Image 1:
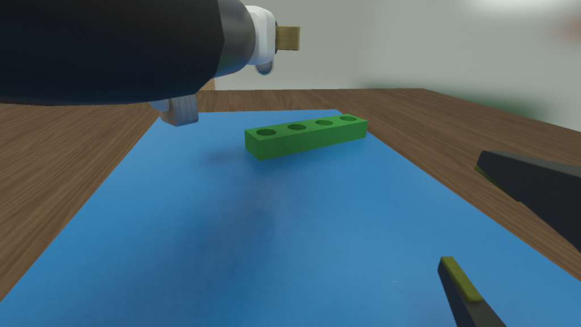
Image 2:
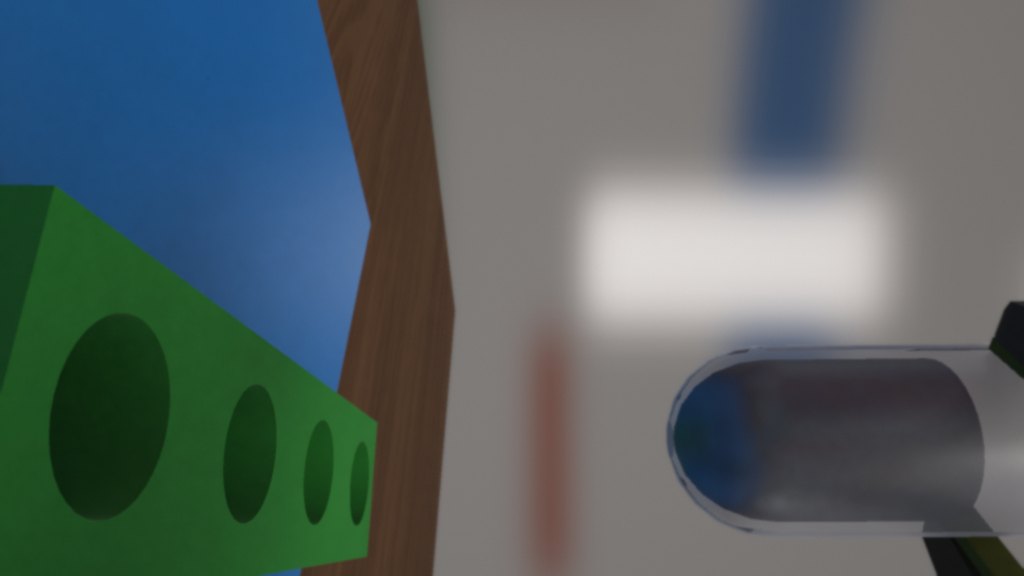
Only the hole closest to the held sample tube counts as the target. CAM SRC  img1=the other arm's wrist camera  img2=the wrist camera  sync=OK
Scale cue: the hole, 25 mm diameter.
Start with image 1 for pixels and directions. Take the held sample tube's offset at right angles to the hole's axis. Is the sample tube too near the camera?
Yes

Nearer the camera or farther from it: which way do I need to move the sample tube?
Farther from it.

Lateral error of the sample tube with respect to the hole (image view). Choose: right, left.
Left
